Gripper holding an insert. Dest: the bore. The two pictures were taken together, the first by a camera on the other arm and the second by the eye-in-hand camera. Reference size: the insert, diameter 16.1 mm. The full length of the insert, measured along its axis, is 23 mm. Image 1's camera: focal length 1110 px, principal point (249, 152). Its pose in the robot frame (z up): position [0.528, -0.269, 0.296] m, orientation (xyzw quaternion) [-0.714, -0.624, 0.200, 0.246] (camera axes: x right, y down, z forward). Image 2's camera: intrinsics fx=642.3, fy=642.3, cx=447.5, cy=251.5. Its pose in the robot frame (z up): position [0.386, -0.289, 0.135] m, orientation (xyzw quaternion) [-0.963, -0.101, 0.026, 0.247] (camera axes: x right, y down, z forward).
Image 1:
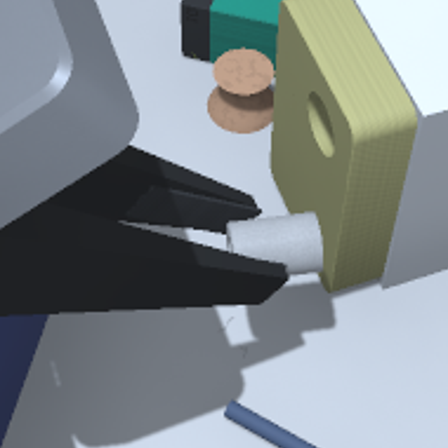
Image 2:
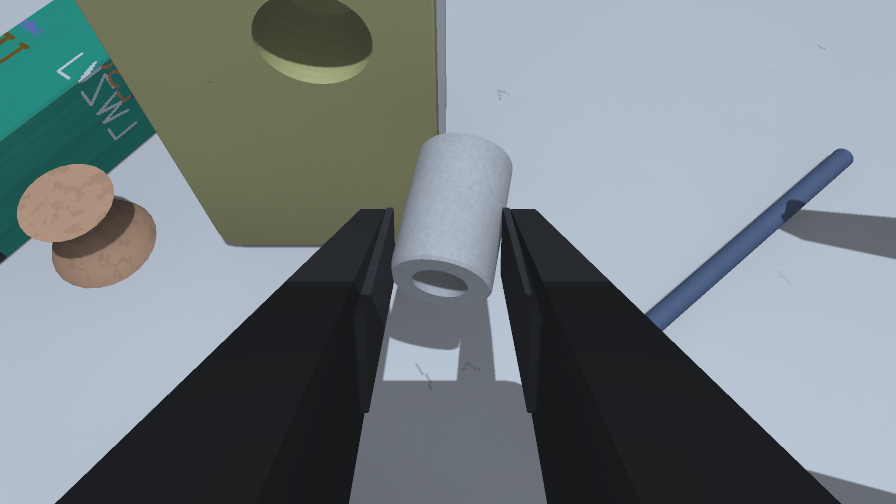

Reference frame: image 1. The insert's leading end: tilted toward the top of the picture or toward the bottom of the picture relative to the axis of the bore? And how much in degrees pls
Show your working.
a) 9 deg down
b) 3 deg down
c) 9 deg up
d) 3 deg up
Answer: Leading end at (316, 241)
20 mm back along its center line: (242, 251)
If it were straight, that would be at (245, 263)
The difference has a component of 12.0 px toward the top of the picture
At about 3.82 px/mm, that's 12.0 / 3.82 = 3.1 mm
Its rear end leans asin(3.1 / 20) = 9° that way, so its leading end points toward the bottom of the picture
Final answer: a
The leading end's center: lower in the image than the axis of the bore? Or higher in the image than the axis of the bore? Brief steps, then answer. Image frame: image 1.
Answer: Leading end at (316, 241), bore at (320, 124)
Gap along the axis ≈ 9.4 mm
Pushed straight in, it lands at (349, 231)
Its miss has a component of 111.2 px toward the bottom of the picture
Scale that way ≈ 3.75 px/mm
Offset = 111.2 / 3.75 = 29.7 mm
Final answer: Lower
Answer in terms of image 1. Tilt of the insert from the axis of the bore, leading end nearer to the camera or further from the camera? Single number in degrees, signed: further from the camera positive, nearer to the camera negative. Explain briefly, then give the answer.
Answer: If it were straight, the insert would be seen about 75° from end-on
It's seen about 80° from end-on
Its rear end leans 80 - 75 = 5° further from the camera, so its leading end points nearer to the camera
Final answer: -5
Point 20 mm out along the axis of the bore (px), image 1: (250, 144)
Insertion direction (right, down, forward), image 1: [0.94, -0.26, 0.22]
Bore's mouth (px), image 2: (312, 41)
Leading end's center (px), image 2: (465, 163)
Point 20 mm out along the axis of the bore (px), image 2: (298, 146)
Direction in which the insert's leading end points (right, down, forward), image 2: [0.18, -0.86, 0.48]
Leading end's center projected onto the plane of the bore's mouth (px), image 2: (464, 120)
